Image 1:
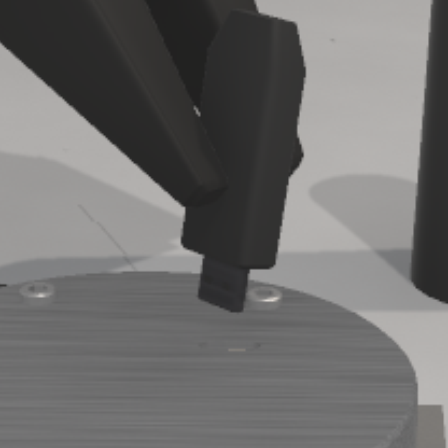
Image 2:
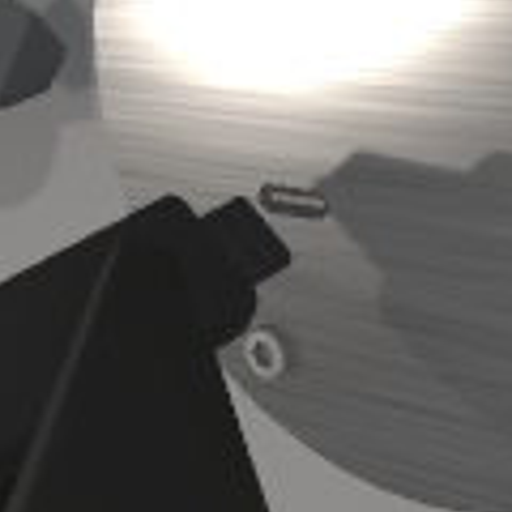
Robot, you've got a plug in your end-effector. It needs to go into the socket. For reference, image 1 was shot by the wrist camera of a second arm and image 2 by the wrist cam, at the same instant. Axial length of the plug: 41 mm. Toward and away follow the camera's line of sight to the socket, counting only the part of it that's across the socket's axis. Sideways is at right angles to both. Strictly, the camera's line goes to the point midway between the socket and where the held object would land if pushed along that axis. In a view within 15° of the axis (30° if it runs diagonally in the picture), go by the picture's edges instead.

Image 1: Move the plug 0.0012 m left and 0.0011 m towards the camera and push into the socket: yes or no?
No. That move goes the wrong way. Swing the plug's back end 10 deg left and 10 deg towards the camera, pivoting on its tip. Roll it 43 deg counterclockwise, as seen from its back end. Move the plug 0.0012 m right and 0.0011 m towards the camera. Then push it straight in.
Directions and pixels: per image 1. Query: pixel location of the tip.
(220, 305)
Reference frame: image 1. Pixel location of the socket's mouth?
(229, 345)
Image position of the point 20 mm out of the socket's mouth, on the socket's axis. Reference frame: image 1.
(225, 212)
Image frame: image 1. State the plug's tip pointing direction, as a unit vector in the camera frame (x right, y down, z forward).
[-0.20, 0.94, 0.28]
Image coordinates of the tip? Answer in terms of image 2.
(264, 229)
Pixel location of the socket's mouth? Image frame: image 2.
(292, 202)
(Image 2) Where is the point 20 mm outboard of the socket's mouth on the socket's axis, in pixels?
(147, 260)
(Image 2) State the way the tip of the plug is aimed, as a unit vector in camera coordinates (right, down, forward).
[0.74, -0.31, 0.59]
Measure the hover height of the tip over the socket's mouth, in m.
0.0058
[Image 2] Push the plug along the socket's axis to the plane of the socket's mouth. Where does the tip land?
(303, 213)
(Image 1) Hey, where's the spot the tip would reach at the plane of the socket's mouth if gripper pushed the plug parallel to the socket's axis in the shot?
(221, 342)
